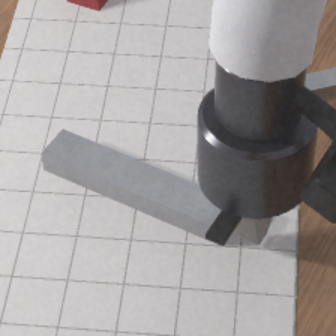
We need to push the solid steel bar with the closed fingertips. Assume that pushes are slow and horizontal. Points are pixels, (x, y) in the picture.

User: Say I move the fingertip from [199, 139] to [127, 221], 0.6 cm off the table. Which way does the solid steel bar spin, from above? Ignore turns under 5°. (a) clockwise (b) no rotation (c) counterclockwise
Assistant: a
